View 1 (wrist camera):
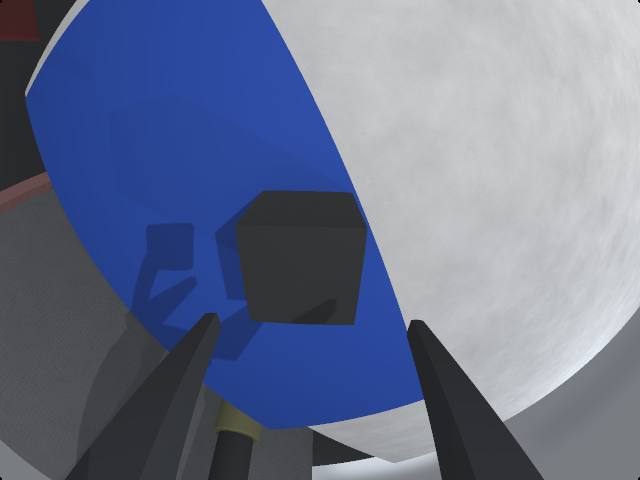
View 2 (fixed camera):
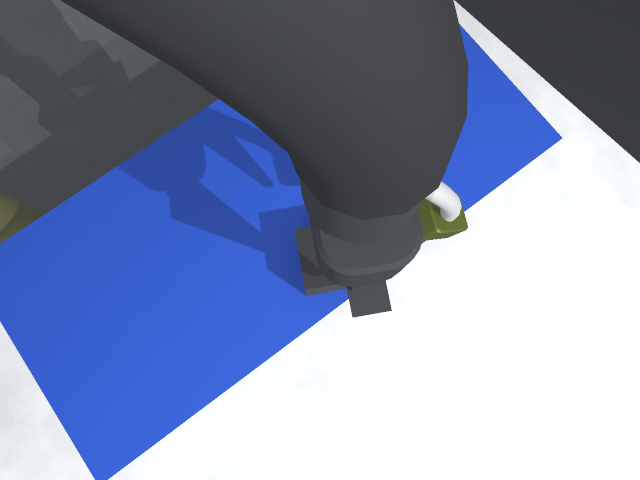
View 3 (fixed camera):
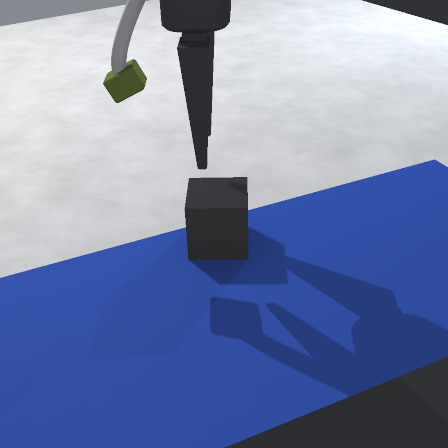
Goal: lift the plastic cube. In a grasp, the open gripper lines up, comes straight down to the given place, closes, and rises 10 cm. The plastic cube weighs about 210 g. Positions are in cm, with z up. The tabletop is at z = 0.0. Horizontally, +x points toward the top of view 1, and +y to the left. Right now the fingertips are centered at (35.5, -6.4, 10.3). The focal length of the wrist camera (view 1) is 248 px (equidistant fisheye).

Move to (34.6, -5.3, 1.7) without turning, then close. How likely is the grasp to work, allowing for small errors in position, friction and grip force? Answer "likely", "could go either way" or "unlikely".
could go either way
